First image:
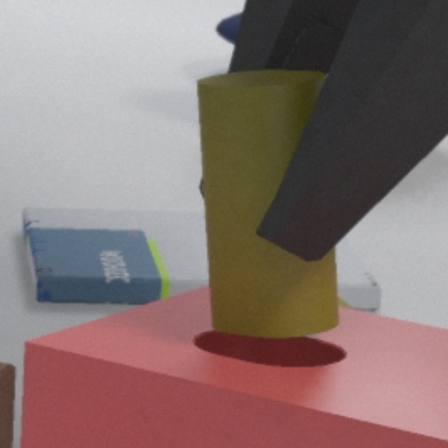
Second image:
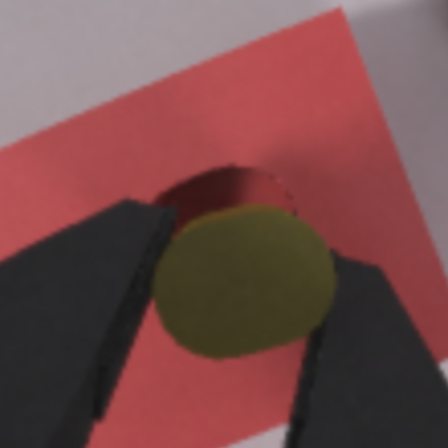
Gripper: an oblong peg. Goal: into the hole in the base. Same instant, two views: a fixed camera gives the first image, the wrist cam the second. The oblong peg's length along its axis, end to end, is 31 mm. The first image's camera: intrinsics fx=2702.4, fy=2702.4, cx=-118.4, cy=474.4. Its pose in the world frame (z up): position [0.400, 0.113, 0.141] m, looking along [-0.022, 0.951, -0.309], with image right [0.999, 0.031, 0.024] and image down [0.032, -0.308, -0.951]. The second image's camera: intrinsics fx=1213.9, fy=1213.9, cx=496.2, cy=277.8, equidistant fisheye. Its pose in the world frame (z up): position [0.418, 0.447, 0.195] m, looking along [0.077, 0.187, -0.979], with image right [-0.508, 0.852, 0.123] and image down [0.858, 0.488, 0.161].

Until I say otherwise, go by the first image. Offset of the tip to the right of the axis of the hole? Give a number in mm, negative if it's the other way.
0.5
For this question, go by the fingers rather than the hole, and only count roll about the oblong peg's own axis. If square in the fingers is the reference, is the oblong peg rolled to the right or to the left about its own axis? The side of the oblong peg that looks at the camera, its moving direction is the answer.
Right
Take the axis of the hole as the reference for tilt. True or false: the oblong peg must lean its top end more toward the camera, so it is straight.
True
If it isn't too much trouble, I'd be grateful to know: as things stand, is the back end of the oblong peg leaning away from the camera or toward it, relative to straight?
Away
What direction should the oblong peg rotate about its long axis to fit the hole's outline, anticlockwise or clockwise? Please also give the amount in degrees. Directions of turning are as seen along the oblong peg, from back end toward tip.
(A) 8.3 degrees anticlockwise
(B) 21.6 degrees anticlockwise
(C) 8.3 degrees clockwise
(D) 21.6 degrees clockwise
A
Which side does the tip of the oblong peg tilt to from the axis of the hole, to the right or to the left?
Right
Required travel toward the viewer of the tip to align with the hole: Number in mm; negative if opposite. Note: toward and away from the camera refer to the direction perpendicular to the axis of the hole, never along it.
3.9
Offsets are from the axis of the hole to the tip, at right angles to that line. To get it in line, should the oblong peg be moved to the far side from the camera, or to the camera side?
To the camera side, 3.9 mm.
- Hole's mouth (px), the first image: (269, 347)
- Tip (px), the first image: (274, 324)
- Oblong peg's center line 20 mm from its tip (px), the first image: (266, 168)
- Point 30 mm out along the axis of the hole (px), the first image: (285, 110)
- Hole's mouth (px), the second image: (217, 236)
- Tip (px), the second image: (240, 261)
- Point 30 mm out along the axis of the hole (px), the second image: (184, 276)
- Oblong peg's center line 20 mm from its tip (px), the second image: (242, 275)
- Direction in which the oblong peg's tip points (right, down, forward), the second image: [-0.22, -0.08, 0.97]
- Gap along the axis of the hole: 1.9 mm
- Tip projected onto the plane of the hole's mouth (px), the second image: (241, 259)
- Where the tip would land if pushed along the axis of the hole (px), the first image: (273, 339)
